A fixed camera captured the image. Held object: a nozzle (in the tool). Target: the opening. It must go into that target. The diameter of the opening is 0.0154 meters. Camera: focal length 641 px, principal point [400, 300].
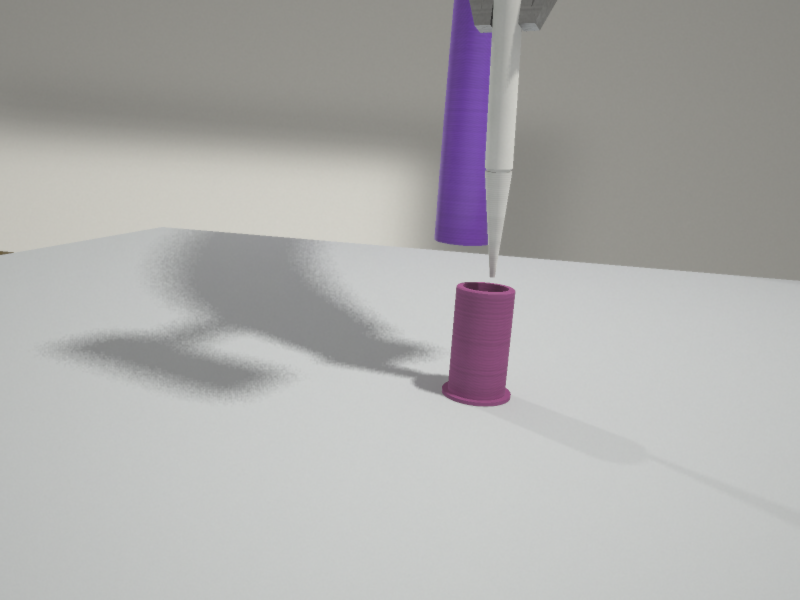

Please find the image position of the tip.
[492, 277]
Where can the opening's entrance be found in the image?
[485, 287]
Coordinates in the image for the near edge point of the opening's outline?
[485, 291]
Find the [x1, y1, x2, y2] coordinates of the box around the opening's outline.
[462, 282, 509, 292]
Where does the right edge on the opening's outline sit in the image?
[509, 289]
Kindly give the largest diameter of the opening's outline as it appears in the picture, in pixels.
46
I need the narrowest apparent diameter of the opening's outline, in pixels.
8
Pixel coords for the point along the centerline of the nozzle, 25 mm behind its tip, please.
[496, 203]
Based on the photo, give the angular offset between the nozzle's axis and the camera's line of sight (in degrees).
74.9
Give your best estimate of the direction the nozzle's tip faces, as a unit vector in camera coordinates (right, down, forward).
[-0.01, 0.95, 0.30]
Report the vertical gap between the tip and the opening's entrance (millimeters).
3.0
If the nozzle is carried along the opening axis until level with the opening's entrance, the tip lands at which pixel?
[491, 285]
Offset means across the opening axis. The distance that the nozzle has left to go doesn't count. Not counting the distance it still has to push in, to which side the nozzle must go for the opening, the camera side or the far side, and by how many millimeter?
To the camera side, 4.1 mm.
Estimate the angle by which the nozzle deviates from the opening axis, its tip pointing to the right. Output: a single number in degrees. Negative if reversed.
2.0
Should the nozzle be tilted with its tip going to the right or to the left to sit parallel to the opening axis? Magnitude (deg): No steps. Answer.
2.0° left
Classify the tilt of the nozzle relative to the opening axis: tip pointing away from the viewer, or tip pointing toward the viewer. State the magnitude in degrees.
5.6° away
